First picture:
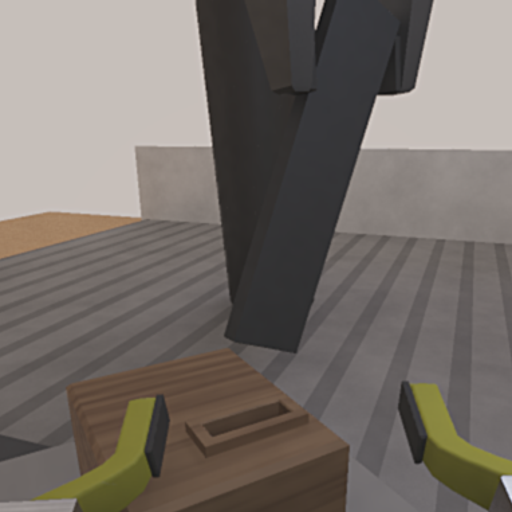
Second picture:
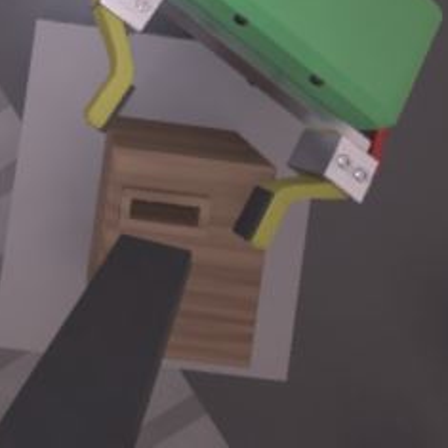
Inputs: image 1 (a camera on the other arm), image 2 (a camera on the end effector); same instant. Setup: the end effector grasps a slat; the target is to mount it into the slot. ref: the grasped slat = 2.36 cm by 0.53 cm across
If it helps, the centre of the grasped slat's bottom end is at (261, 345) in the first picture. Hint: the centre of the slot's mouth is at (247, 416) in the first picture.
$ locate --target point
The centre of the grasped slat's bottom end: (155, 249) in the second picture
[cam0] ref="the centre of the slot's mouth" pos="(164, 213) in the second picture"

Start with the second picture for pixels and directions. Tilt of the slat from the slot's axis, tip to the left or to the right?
Right

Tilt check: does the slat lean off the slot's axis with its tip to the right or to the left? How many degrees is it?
22° right

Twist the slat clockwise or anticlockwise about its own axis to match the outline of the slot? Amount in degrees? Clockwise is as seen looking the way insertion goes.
6° clockwise

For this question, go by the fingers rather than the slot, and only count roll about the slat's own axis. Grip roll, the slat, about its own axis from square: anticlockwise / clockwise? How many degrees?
3° clockwise
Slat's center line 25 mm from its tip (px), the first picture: (287, 261)
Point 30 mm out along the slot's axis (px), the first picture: (245, 320)
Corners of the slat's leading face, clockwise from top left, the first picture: (223, 336), (285, 348), (296, 353), (233, 342)
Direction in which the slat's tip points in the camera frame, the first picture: [-0.29, 0.95, 0.09]
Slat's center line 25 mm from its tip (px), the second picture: (131, 299)
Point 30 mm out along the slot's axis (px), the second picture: (181, 261)
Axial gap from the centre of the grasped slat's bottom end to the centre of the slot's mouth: 20.4 mm
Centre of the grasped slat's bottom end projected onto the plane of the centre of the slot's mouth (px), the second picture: (147, 218)
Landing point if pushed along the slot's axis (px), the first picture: (261, 407)

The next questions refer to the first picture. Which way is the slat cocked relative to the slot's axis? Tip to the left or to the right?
Left

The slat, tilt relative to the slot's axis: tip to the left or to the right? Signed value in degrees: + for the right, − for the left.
-18
